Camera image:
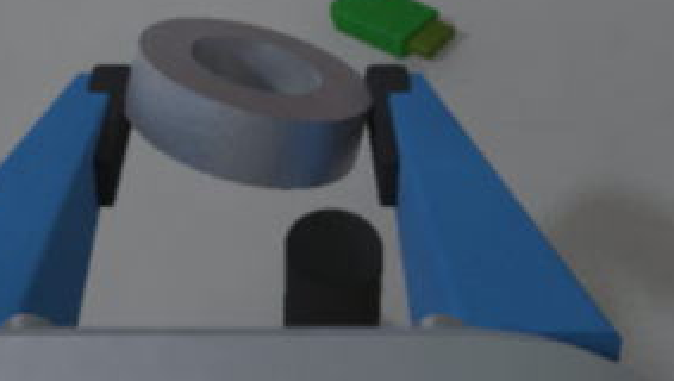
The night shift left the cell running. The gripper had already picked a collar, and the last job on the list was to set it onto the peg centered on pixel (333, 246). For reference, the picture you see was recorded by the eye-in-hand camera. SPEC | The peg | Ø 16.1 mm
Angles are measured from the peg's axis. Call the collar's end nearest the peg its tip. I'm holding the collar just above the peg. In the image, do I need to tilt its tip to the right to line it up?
Yes

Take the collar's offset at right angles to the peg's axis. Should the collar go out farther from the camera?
Yes

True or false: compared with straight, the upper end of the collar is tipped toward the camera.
False

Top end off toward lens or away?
away

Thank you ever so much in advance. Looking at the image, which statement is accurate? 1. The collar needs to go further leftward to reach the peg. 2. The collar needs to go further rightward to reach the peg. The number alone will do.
2

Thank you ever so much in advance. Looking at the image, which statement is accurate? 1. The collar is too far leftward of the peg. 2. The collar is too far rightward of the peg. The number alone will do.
1
